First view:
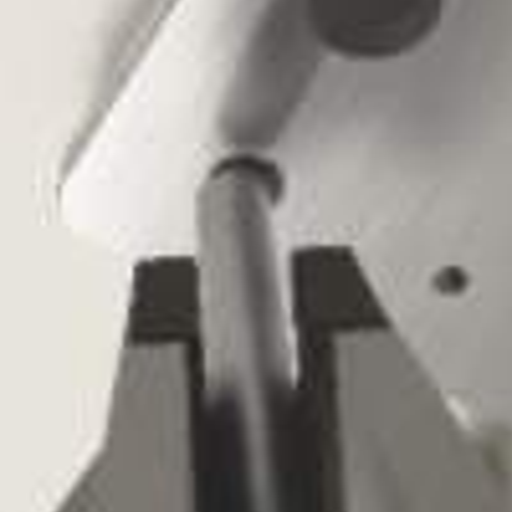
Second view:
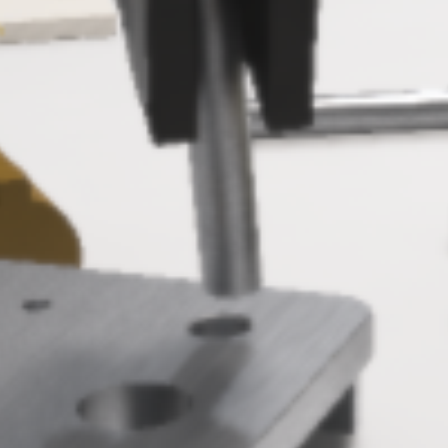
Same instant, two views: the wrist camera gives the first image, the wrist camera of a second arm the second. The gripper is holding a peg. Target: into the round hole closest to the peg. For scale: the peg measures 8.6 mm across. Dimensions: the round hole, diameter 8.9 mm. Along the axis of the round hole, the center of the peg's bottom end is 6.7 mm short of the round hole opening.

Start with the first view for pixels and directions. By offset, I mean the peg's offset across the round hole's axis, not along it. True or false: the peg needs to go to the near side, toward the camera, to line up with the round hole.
False
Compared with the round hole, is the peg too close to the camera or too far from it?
Too close
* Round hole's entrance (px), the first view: (245, 188)
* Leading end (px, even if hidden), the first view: (231, 200)
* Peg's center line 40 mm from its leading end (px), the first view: (261, 474)
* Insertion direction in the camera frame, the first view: [0.02, -0.44, 0.90]
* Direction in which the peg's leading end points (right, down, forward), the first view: [-0.02, -0.44, 0.90]
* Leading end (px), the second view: (232, 287)
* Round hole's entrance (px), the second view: (219, 325)
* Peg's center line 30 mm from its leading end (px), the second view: (213, 72)
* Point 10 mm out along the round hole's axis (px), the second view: (215, 258)
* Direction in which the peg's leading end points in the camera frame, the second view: [0.07, 0.86, 0.50]
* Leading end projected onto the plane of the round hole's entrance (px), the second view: (235, 332)
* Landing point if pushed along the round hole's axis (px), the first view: (229, 164)
